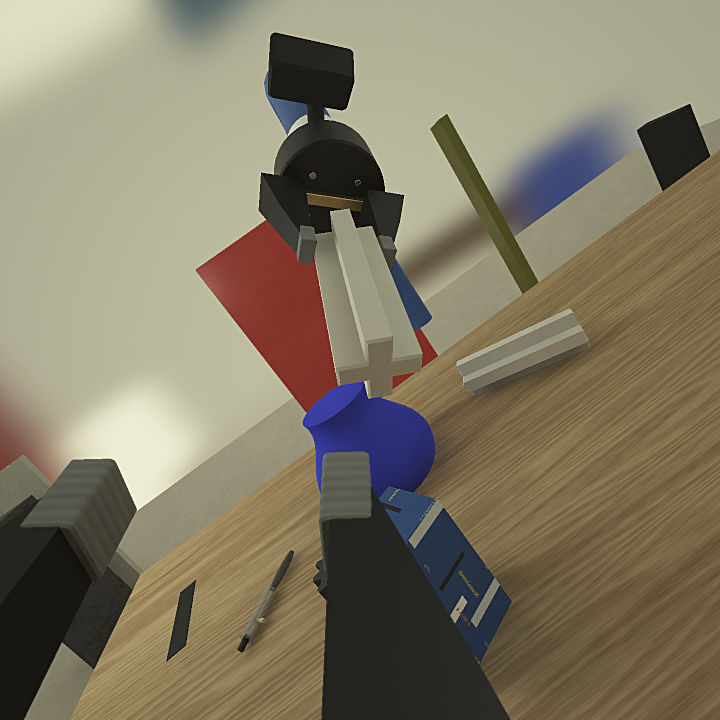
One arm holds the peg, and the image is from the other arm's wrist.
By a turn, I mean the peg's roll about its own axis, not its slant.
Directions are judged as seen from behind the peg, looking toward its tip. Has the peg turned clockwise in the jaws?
yes
